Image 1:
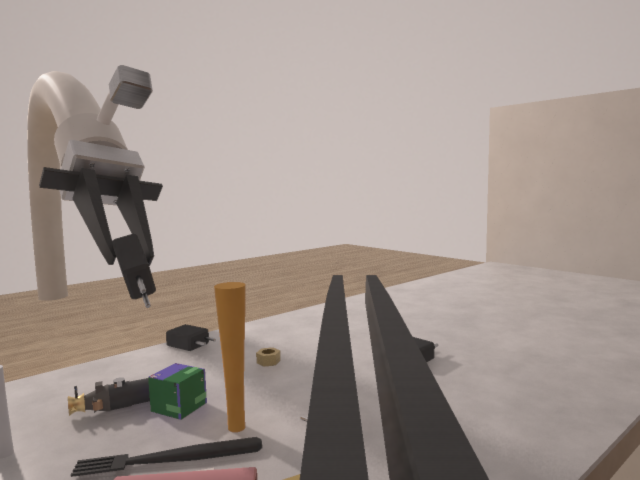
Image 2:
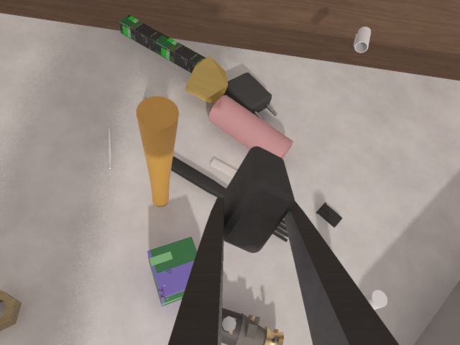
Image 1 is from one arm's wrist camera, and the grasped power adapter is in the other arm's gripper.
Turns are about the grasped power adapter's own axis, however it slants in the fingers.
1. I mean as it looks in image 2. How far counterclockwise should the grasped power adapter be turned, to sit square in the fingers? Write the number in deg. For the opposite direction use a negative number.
+28
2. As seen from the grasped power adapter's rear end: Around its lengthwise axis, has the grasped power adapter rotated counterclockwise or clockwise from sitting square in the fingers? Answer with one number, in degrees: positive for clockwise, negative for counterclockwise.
+28
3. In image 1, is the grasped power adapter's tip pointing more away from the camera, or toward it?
toward
